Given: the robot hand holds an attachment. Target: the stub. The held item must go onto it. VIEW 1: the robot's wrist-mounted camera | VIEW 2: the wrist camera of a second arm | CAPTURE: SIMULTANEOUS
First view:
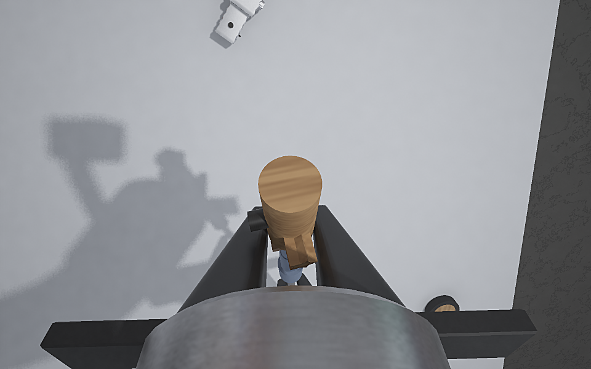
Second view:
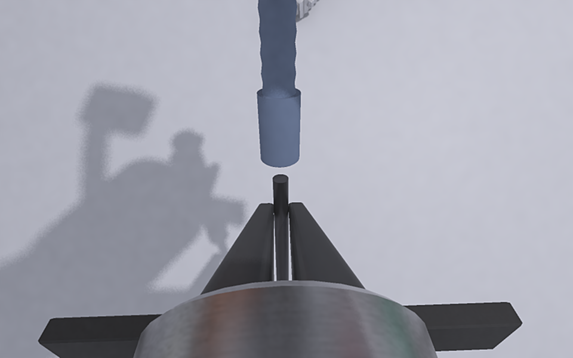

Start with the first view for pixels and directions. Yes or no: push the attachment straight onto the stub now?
Yes. It's lined up and straight, so guide it straight on.
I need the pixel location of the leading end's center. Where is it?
(290, 271)
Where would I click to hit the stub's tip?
(290, 274)
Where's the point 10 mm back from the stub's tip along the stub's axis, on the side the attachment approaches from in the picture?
(290, 270)
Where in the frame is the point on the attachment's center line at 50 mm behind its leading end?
(290, 247)
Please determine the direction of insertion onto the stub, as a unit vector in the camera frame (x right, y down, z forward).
[-0.01, 0.46, 0.89]
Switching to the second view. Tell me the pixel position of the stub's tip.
(280, 178)
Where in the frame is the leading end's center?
(280, 157)
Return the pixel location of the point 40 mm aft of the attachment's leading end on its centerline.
(277, 23)
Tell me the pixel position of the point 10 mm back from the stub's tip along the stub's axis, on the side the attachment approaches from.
(280, 153)
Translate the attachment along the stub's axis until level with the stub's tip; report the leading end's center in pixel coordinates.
(280, 178)
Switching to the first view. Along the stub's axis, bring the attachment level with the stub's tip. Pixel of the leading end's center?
(290, 274)
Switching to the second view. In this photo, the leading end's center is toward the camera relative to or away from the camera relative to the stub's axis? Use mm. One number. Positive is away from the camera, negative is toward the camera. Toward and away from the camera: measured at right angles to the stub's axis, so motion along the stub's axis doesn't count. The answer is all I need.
0.0
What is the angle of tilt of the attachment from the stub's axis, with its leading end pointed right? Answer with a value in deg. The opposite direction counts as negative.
0
